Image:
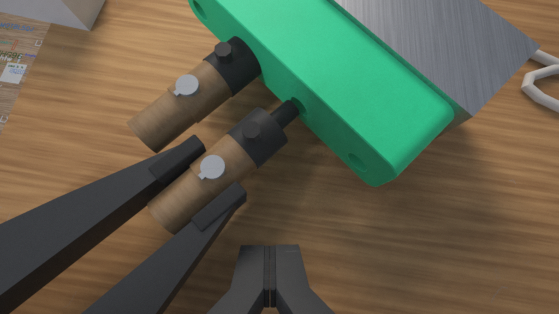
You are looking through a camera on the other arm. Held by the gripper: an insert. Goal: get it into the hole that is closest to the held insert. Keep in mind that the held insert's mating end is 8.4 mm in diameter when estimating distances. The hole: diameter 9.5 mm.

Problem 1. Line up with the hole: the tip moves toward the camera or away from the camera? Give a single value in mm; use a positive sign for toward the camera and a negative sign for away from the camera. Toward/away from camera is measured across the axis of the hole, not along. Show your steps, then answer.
Tip at (293, 107), hole at (298, 106)
Gap along the axis ≈ 1.3 mm
Pushed straight in, it lands at (295, 105)
Its miss has a component of 2.1 px away from the camera
Scale that way ≈ 0.82 px/mm
Offset = 2.1 / 0.82 = 2.6 mm
So: 2.6
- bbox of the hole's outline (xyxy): [291, 97, 306, 115]
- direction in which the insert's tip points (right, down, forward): [0.73, -0.66, 0.18]
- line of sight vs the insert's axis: 71°
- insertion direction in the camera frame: [0.73, -0.66, 0.18]
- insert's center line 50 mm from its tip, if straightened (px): (201, 185)
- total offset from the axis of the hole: 2.8 mm
